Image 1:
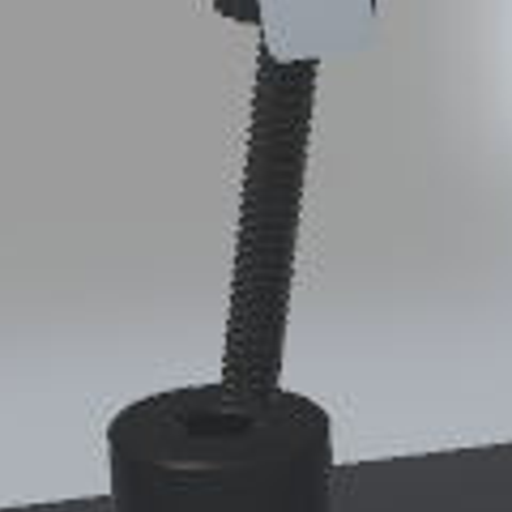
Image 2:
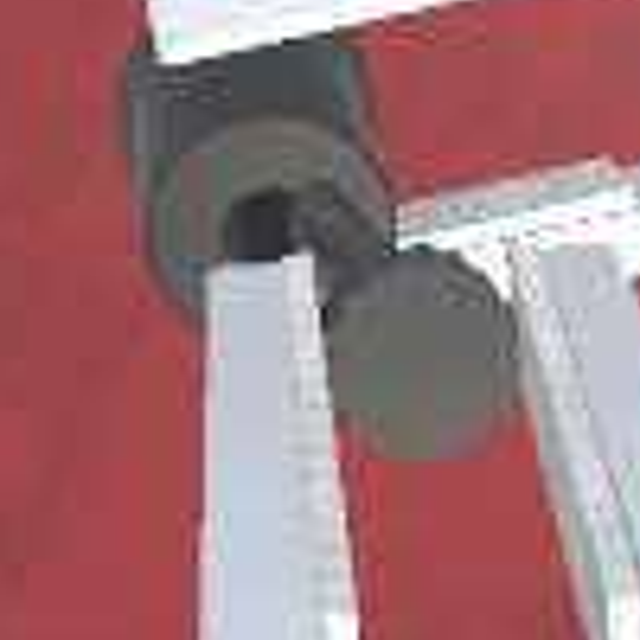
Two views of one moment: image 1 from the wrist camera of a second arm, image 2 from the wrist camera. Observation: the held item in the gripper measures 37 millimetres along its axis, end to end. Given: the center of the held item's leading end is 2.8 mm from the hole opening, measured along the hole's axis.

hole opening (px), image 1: [218, 421]
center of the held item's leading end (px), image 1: [247, 404]
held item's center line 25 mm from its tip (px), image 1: [281, 112]
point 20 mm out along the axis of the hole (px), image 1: [206, 193]
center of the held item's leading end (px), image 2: [319, 211]
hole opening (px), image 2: [271, 234]
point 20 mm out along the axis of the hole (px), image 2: [297, 353]
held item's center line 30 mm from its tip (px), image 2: [401, 327]
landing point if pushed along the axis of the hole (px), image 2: [315, 196]
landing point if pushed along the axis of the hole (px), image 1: [248, 435]
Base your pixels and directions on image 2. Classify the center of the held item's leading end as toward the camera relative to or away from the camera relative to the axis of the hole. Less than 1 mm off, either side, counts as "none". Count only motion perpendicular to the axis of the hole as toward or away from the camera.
toward
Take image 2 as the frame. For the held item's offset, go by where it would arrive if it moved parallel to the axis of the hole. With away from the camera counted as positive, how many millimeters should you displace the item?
2.0 mm
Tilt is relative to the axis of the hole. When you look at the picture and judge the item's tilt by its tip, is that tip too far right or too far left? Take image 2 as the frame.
The tip is too far left.
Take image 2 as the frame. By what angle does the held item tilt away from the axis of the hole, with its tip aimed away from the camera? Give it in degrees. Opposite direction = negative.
8
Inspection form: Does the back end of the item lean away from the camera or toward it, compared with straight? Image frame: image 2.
The back end leans 8° toward the camera.
